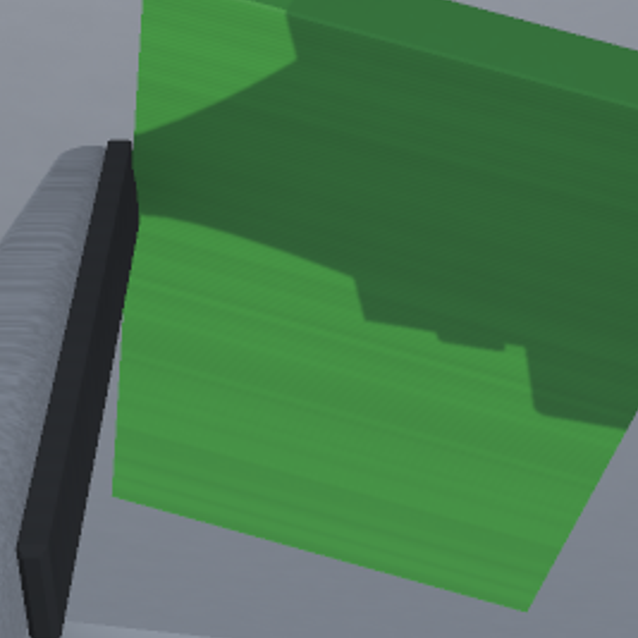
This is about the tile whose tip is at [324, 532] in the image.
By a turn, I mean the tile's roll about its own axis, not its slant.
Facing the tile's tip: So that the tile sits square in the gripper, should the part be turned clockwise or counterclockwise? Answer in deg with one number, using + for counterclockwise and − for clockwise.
-13
